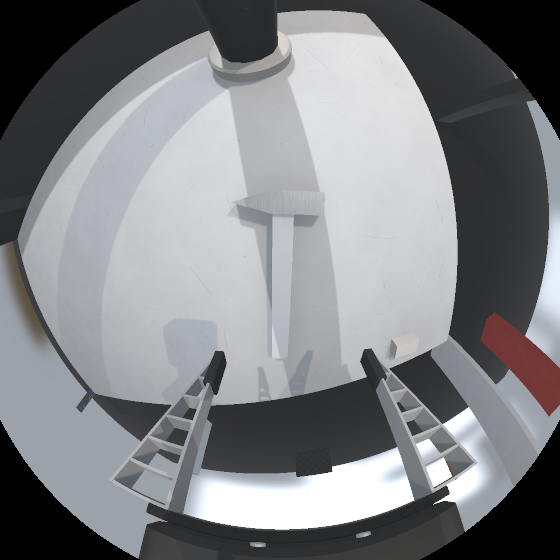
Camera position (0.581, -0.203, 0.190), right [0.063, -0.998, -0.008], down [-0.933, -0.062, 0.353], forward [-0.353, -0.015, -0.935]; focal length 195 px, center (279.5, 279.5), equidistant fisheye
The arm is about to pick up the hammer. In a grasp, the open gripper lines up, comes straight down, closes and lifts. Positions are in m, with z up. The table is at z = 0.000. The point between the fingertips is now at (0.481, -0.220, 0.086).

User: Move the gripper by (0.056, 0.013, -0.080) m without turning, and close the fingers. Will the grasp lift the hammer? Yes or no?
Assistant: Yes

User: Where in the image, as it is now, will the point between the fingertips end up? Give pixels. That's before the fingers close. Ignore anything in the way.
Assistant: (281, 256)
